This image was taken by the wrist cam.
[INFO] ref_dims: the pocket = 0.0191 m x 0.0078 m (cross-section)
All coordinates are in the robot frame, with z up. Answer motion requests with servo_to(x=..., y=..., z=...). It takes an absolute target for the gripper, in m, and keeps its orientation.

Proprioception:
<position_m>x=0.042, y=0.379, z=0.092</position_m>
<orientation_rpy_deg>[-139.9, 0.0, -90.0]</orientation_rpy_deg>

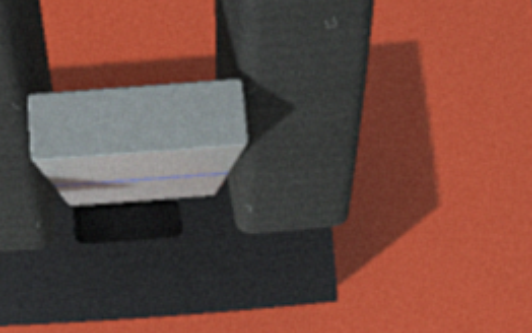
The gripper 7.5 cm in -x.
servo_to(x=-0.033, y=0.379, z=0.092)
